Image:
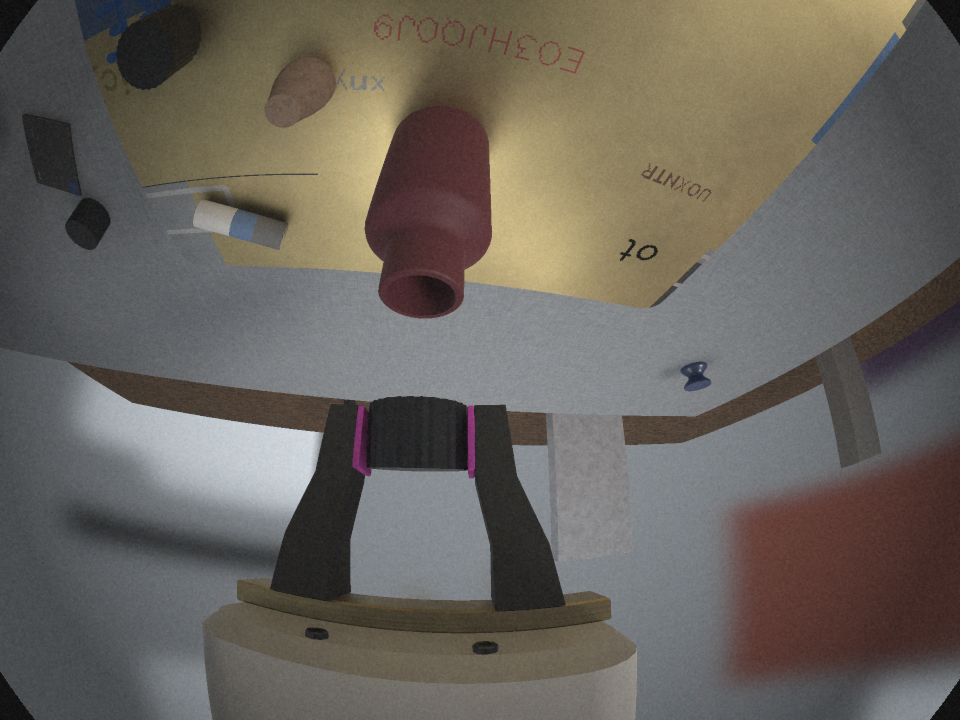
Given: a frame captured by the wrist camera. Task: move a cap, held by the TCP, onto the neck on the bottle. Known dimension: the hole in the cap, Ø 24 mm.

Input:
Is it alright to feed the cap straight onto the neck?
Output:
Not yet. Tilt the cap's rear end 5° towards the camera, pivoting on its leading end. Shift the cap 2 mm left and 20 mm towards the camera. Then slide it straight on.
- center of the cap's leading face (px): (418, 407)
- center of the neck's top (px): (420, 297)
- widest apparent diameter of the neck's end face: 83 px
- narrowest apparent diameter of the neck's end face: 47 px
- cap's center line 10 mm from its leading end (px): (417, 442)
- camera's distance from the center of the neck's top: 9.5 cm
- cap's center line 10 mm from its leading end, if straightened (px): (416, 441)
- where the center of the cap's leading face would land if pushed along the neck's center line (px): (423, 334)
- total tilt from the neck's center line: 5°
